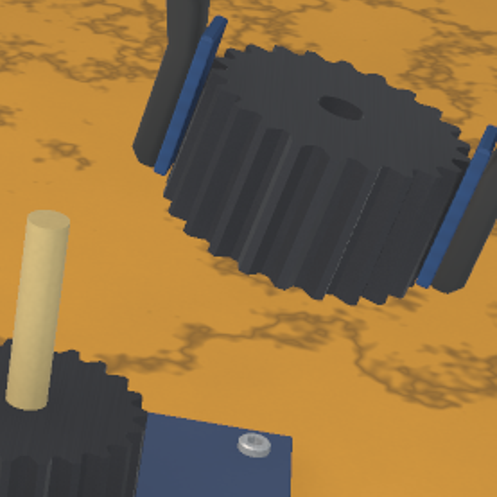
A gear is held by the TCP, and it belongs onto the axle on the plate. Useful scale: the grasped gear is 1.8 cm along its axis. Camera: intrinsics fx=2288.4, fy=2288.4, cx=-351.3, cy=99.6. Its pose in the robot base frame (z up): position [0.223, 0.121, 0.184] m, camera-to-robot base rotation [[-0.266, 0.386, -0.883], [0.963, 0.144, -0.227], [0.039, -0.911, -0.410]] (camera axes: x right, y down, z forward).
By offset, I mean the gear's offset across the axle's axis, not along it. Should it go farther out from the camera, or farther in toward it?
Farther out from the camera, 4 mm.
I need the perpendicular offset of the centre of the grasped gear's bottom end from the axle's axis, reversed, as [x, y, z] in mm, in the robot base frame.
[-3.7, -29.9, 0.0]
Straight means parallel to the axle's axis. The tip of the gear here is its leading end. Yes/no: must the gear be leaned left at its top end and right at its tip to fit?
yes
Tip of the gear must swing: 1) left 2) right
2
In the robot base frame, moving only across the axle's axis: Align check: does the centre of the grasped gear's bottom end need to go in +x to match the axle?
No
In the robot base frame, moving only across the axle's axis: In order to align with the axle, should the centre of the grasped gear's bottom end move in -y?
Yes
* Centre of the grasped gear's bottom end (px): (288, 232)
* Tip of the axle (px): (48, 219)
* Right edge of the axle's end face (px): (70, 222)
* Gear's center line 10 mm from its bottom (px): (316, 164)
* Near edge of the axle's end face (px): (46, 228)
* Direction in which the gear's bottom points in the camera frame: [-0.23, 0.87, 0.44]
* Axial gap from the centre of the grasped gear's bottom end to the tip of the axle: 5 mm
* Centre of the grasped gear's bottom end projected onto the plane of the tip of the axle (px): (281, 268)
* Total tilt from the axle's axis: 11.6 deg
